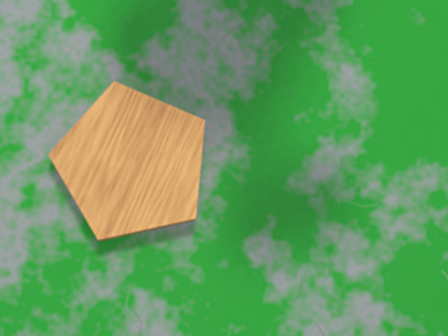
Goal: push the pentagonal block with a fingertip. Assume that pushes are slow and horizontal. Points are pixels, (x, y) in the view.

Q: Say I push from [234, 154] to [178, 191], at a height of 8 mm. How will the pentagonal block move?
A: It slides, and turns clockwise by about 20° (seen from above).
